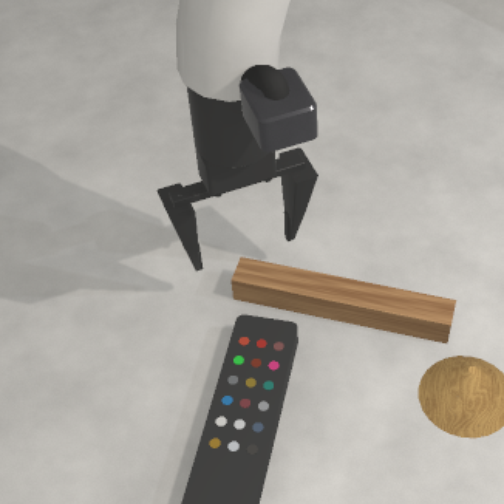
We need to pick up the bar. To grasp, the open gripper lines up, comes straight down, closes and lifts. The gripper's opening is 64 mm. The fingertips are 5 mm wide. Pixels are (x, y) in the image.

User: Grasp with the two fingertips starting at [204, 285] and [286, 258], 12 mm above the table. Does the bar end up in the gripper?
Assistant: No.
